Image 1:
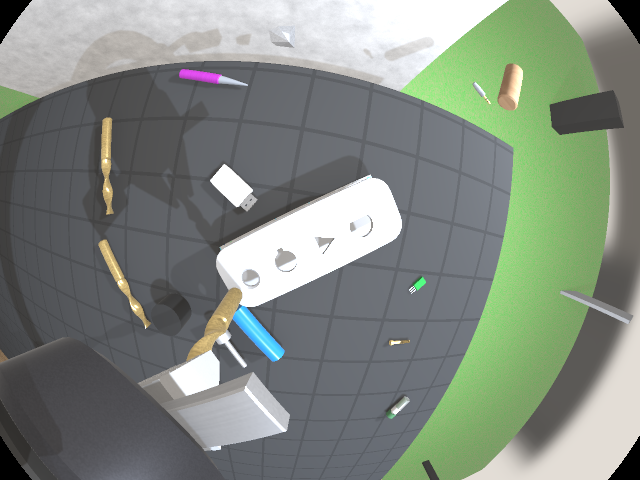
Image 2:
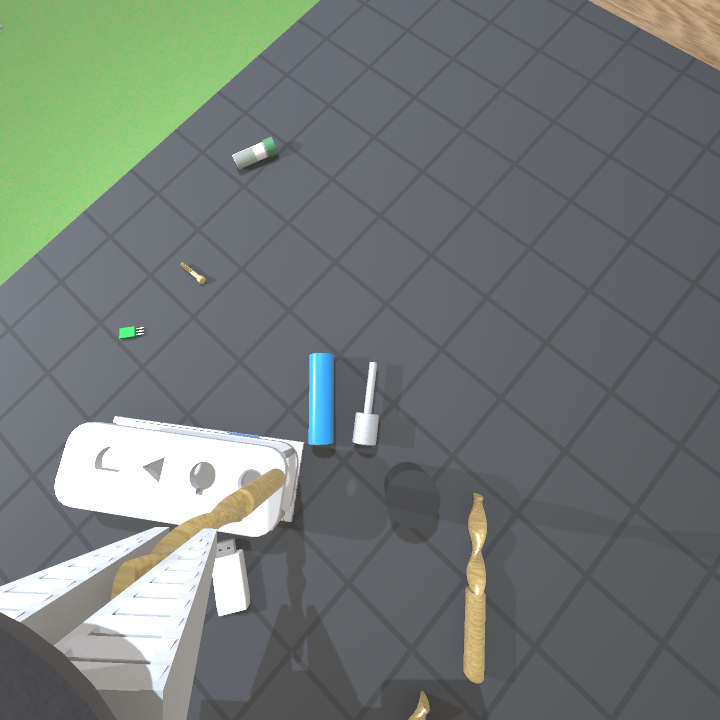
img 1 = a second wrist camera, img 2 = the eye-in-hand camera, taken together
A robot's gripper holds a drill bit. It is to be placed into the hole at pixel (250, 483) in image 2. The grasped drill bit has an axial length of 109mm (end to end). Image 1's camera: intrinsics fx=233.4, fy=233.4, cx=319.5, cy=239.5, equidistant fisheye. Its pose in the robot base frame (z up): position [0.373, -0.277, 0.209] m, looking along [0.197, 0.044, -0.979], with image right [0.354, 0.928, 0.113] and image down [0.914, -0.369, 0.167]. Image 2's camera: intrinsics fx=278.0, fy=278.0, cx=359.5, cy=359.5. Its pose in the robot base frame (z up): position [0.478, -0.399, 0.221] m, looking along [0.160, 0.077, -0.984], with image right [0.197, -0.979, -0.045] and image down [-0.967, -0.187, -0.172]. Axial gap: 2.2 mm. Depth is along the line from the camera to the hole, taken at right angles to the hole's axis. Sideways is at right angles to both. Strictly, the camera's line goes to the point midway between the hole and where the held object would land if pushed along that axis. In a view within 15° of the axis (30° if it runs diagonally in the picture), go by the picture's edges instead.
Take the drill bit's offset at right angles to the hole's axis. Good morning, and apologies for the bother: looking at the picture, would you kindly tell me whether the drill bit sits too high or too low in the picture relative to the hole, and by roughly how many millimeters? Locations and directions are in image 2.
Too high, by 3.6 mm

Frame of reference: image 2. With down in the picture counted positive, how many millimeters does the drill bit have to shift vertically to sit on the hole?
3.6 mm

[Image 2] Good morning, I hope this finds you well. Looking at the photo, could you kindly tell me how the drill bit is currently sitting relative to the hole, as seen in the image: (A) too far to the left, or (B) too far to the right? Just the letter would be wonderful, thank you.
B
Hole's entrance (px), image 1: (249, 279)
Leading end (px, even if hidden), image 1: (235, 294)
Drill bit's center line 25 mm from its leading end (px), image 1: (227, 307)
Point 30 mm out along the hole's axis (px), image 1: (242, 293)
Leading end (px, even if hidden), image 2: (276, 478)
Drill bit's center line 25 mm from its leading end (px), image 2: (260, 489)
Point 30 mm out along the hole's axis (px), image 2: (226, 498)
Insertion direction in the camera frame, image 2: [0.04, 0.17, 0.98]
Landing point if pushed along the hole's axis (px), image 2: (277, 477)
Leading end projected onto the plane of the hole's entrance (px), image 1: (236, 293)

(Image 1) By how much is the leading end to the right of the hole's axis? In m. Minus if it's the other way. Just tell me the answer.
-0.0040
